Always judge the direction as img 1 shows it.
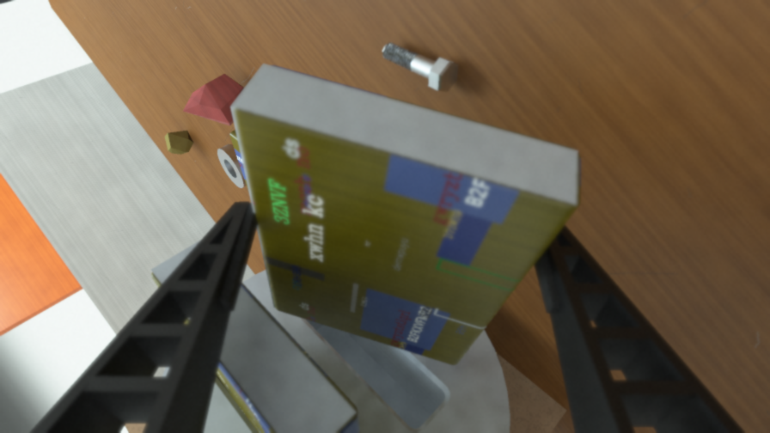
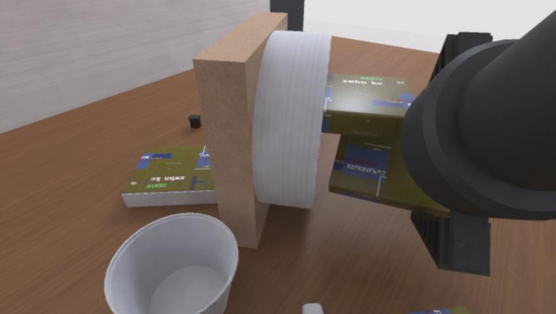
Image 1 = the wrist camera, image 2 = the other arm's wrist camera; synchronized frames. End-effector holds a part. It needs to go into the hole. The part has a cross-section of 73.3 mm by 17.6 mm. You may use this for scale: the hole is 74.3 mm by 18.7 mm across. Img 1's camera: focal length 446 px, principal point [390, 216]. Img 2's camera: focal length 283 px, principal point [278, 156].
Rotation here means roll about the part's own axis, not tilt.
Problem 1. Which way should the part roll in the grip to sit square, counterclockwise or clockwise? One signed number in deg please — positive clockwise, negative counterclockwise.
-15
